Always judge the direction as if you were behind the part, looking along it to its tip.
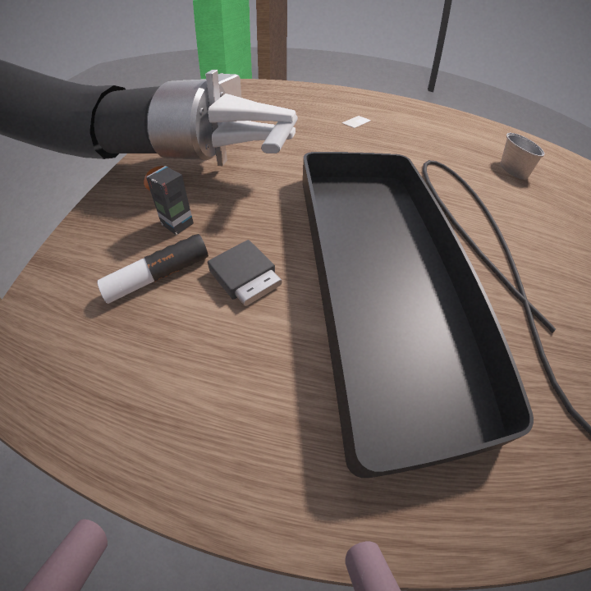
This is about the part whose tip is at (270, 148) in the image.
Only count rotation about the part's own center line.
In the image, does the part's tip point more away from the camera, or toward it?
Toward

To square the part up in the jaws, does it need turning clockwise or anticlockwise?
Anticlockwise
